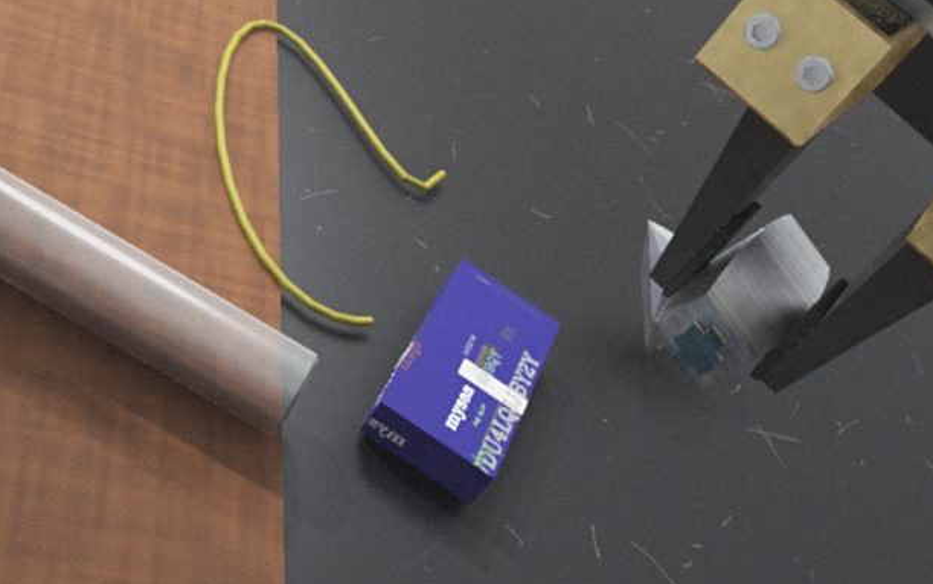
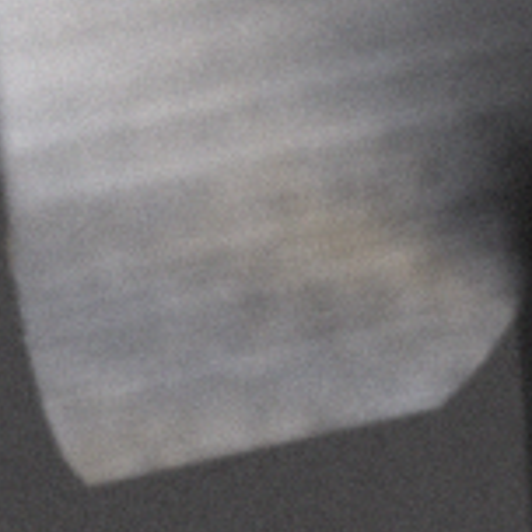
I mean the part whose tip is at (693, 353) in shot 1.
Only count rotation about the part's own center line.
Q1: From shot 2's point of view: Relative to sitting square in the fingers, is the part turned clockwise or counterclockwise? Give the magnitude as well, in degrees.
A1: counterclockwise, 13°
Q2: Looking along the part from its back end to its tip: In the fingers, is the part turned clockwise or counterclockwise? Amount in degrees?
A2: counterclockwise, 13°
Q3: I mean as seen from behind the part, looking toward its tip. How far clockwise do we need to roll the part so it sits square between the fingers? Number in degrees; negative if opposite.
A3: 13
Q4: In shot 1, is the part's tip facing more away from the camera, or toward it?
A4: toward
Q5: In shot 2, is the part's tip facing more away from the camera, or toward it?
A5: away
